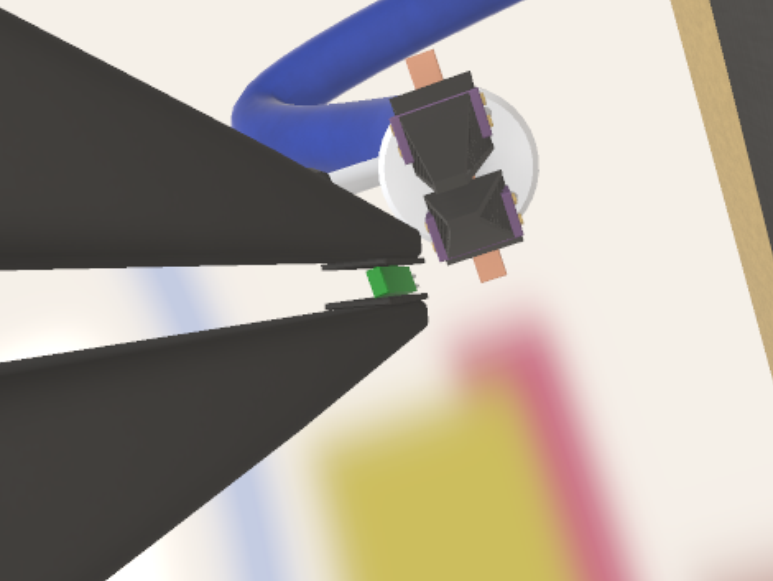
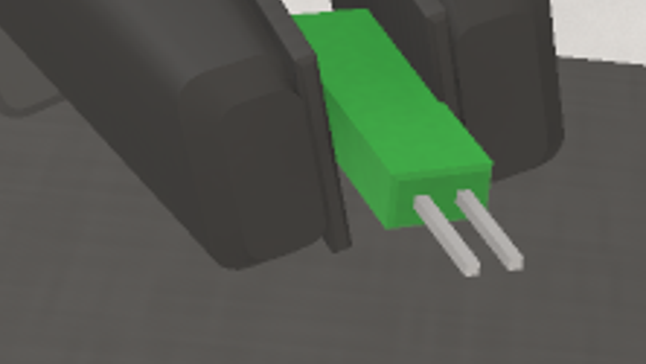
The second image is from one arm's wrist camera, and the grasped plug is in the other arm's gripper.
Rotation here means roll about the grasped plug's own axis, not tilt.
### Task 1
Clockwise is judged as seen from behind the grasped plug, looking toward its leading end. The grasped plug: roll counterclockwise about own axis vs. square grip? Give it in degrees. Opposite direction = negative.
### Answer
+15

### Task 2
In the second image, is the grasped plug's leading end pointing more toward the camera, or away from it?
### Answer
Toward

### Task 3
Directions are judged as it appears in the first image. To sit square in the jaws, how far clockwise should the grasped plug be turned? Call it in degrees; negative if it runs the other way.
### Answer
+15

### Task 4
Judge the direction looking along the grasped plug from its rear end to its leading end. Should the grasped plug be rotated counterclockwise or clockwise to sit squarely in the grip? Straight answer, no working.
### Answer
Clockwise

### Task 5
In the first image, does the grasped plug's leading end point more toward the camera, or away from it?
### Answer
Away
